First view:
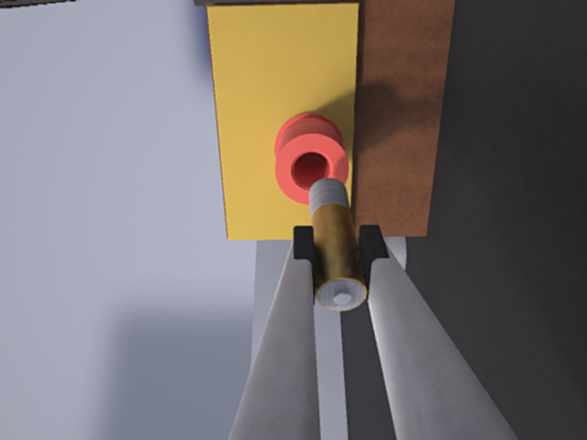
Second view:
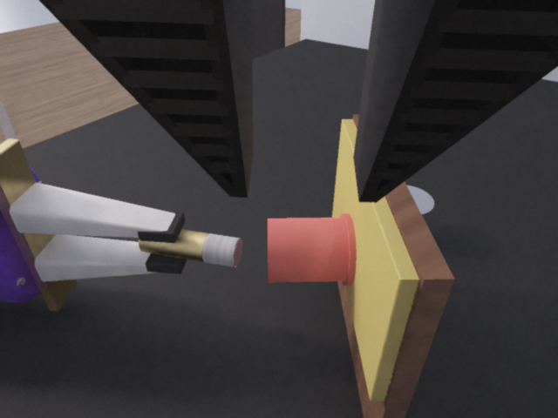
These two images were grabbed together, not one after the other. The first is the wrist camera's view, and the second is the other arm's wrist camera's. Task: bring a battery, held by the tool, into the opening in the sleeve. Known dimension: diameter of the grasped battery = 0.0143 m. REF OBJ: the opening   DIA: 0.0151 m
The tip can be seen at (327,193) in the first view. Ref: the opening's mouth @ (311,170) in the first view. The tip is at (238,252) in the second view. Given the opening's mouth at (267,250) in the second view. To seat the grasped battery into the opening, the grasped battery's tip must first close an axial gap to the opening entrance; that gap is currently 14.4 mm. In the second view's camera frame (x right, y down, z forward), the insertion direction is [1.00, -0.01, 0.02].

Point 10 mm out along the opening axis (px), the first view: (312,178)
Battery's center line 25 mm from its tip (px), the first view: (333,237)
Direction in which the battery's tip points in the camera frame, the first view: [-0.01, -0.63, 0.78]
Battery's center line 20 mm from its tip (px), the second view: (200,246)
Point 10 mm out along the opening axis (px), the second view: (246,250)
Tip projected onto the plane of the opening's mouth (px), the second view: (268,252)
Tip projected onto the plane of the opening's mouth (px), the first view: (325,181)
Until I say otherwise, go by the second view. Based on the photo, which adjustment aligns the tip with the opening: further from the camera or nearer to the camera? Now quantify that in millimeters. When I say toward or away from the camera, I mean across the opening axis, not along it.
Nearer, 7.1 mm
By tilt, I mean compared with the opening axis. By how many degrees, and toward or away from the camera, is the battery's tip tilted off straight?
12 degrees, toward the camera.
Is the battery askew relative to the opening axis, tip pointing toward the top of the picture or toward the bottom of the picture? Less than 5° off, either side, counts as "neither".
Down
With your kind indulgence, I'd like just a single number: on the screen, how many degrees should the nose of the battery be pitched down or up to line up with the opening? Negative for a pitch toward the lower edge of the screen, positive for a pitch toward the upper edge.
+10°
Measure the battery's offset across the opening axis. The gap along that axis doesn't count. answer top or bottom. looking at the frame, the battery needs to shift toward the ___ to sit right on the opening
top
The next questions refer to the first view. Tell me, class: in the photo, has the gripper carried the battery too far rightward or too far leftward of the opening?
It has carried it too far rightward.
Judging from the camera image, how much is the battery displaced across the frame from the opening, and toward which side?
4.7 mm toward the right
